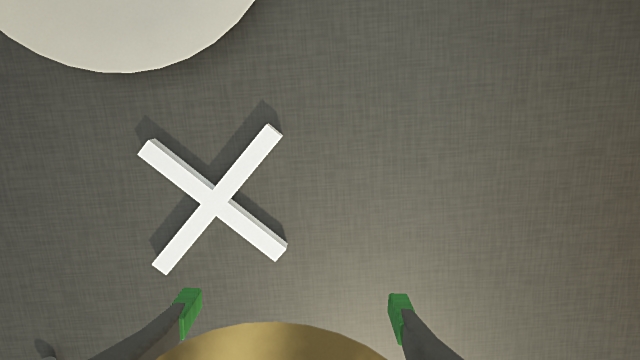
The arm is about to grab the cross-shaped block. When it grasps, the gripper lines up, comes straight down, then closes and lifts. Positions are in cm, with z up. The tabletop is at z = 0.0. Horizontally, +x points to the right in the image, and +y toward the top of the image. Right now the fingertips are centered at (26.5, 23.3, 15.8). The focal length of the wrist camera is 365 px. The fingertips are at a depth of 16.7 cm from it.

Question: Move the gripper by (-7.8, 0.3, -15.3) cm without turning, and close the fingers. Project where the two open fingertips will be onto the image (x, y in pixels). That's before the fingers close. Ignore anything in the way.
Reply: (166, 201) and (264, 204)

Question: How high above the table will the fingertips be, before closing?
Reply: 0.5 cm

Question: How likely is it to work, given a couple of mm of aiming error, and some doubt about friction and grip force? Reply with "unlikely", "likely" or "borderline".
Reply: likely
